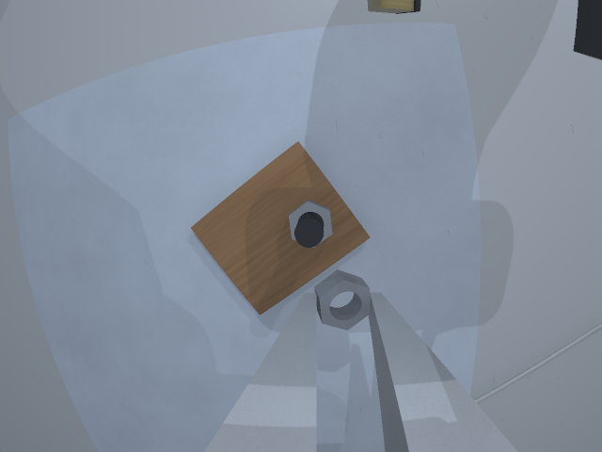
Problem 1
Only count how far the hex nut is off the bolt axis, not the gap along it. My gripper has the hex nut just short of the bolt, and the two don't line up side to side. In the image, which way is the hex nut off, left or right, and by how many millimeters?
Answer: Right, 11.1 mm
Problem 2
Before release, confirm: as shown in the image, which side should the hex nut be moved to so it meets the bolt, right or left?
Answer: Left
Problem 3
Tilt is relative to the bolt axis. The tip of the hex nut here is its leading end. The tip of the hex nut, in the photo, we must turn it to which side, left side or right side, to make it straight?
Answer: right
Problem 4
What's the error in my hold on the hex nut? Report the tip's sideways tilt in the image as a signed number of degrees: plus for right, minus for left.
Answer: -11°
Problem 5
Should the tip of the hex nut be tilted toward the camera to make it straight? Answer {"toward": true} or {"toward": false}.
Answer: {"toward": false}
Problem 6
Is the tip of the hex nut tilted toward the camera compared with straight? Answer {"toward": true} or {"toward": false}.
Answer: {"toward": true}
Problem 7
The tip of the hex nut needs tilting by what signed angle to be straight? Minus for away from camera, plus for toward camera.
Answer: -7°
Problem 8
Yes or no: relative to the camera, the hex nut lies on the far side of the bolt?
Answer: Yes
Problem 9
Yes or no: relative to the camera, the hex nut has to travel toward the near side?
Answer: Yes
